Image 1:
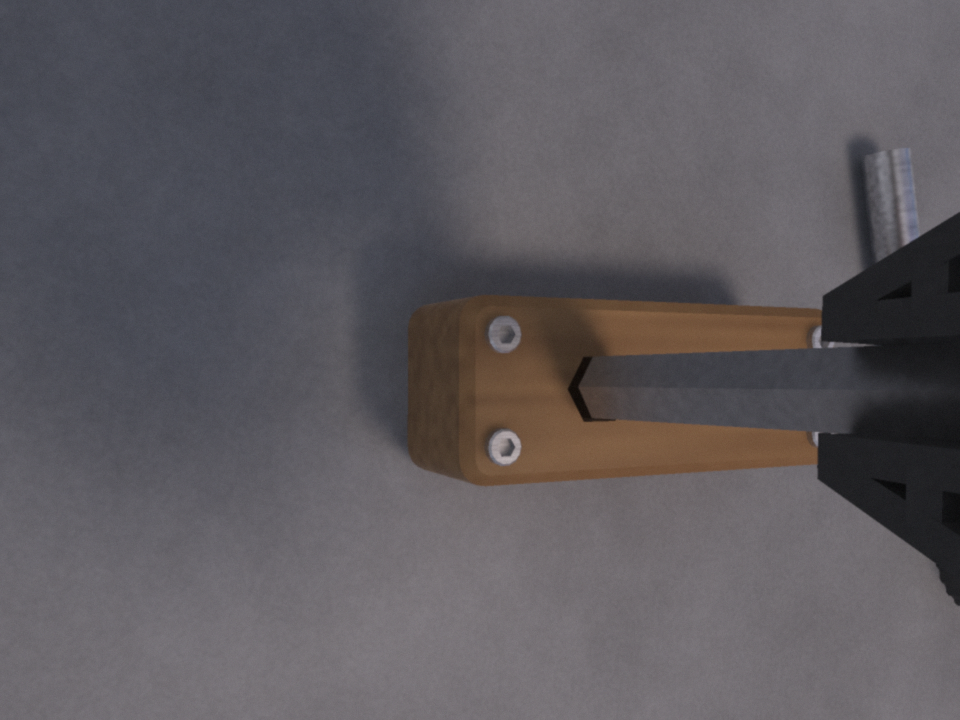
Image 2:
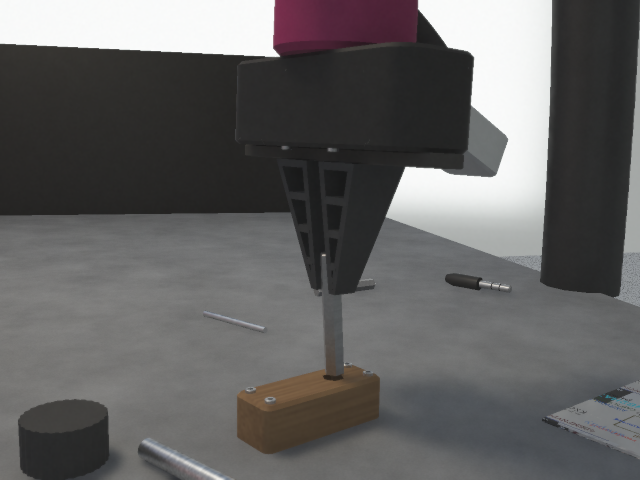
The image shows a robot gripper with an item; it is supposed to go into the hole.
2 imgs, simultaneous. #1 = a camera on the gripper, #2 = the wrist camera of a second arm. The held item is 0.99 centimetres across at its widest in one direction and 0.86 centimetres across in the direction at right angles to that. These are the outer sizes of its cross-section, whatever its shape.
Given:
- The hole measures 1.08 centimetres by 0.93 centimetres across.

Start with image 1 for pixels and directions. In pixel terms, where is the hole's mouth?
(599, 388)
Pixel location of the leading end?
(603, 387)
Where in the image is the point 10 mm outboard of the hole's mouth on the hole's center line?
(641, 390)
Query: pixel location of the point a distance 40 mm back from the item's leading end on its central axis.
(856, 390)
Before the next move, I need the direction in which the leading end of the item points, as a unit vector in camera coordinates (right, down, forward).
[-0.51, 0.02, 0.86]
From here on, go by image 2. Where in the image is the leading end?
(334, 373)
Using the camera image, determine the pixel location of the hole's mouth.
(333, 377)
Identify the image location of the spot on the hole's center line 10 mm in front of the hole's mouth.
(333, 357)
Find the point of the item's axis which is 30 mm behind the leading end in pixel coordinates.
(332, 313)
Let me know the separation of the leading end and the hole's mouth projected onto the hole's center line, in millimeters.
2.0 mm
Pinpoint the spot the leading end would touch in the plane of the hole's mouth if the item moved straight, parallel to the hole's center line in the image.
(334, 377)
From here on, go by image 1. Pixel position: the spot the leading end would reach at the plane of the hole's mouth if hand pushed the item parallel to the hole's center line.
(596, 387)
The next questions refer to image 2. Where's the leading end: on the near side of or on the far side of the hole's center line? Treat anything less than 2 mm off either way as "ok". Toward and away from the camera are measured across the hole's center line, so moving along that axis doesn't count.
ok
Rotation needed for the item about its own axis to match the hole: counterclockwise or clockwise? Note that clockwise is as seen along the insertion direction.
counterclockwise
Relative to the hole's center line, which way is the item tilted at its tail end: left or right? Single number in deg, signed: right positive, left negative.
-3
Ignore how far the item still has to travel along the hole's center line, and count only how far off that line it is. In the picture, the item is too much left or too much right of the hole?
Too much right
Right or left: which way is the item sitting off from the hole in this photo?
right
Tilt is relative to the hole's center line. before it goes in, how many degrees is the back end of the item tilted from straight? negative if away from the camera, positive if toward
+4°
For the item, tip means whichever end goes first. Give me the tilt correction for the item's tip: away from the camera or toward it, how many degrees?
Toward the camera, 4°
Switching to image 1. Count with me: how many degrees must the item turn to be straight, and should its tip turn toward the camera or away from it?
5 degrees, away from the camera.
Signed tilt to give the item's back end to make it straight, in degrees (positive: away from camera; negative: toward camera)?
-5°
